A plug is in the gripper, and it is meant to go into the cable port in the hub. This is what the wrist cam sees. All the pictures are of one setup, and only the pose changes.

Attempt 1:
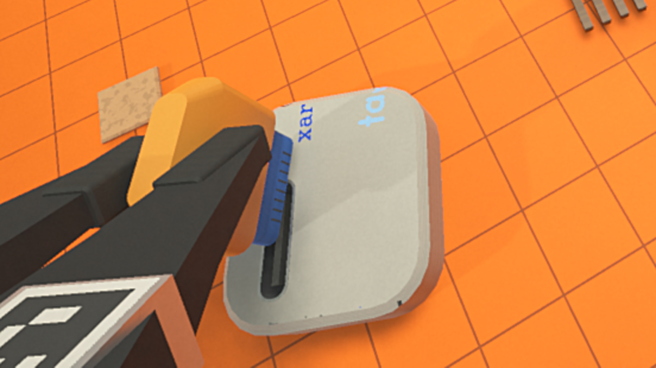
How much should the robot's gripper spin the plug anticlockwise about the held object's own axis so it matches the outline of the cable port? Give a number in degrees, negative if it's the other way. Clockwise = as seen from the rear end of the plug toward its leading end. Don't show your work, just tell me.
+4.8

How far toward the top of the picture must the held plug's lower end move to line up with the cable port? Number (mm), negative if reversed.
-9
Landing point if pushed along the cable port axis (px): [280, 190]

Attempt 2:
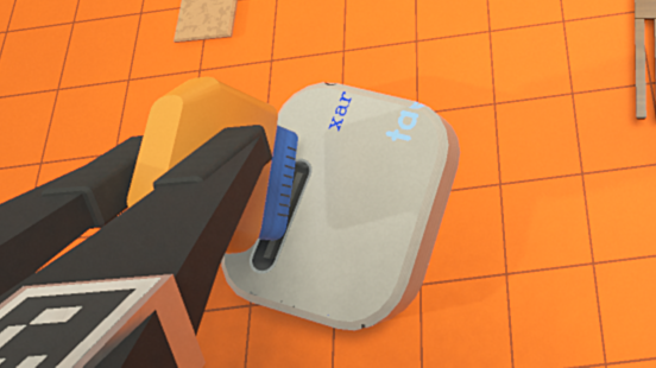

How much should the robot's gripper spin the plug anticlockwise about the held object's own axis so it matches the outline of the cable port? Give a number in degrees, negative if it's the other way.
-18.1

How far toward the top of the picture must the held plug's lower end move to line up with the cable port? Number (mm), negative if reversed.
-7
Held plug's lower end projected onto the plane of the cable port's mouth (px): [294, 185]

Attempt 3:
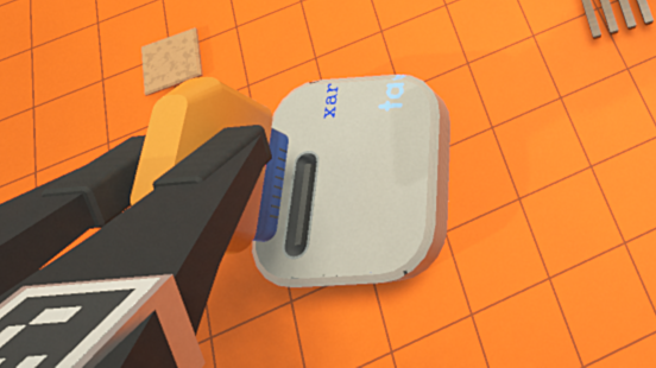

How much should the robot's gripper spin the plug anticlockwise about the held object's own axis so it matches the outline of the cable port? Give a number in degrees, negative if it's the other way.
-2.0

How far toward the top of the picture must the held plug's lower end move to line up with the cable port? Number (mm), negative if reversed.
-3
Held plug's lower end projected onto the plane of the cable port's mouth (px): [303, 192]

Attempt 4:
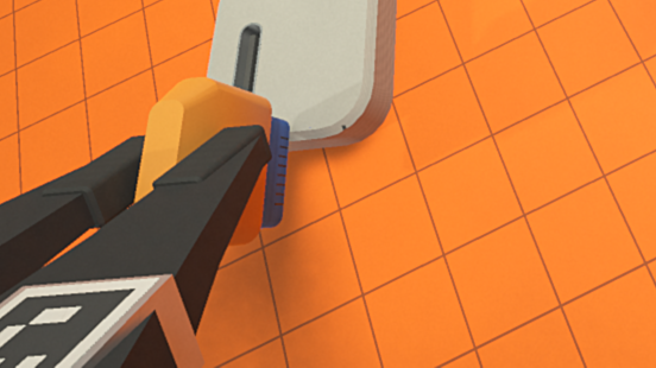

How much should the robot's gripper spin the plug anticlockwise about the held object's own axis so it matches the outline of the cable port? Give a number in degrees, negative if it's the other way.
0.0

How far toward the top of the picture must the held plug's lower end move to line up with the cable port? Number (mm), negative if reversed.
+21
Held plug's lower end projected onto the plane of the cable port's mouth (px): [280, 172]

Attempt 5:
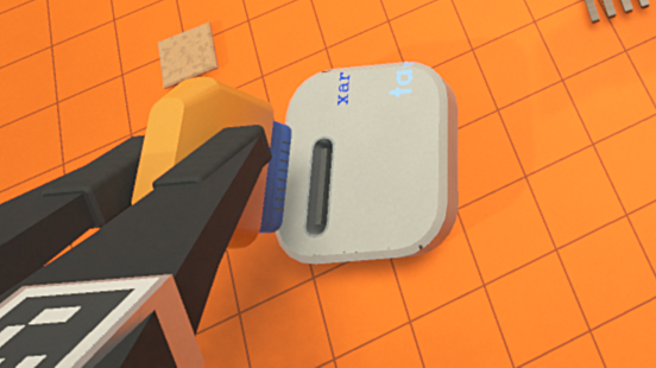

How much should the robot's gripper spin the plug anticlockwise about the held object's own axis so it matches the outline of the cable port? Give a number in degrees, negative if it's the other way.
0.0

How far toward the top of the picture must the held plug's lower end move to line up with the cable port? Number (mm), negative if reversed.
0
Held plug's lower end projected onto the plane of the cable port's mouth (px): [319, 185]

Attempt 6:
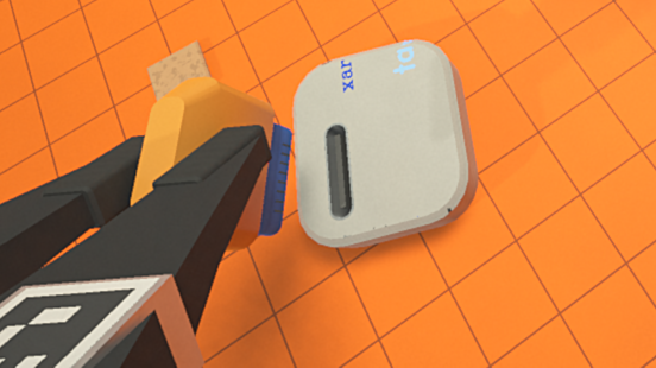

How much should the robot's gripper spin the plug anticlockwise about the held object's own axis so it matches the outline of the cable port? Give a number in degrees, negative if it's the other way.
+9.5

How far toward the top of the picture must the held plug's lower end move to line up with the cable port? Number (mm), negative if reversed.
+6
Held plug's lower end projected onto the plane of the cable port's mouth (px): [319, 189]
